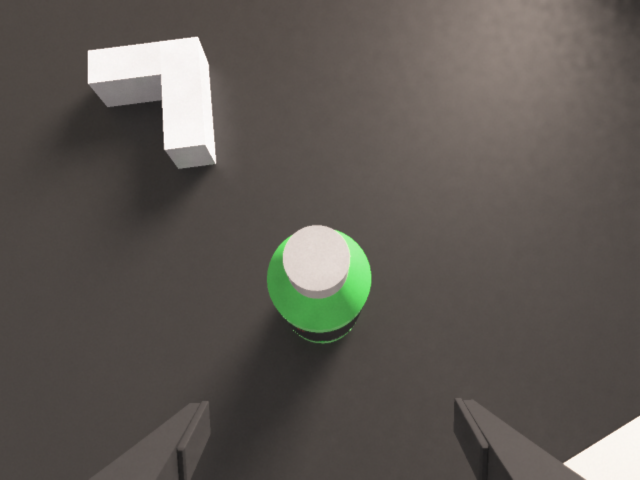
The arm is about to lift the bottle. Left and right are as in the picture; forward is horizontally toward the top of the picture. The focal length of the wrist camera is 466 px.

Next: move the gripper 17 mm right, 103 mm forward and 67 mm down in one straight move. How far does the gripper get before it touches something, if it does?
All the way

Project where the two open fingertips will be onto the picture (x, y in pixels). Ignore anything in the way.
(300, 161) and (435, 159)

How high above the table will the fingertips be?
130 mm

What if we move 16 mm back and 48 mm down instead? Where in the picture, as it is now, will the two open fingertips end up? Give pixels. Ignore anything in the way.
(242, 454) and (421, 452)

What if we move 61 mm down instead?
(250, 403) and (412, 401)

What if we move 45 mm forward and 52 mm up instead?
(154, 163) and (510, 155)

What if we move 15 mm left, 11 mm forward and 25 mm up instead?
(108, 372) and (404, 369)
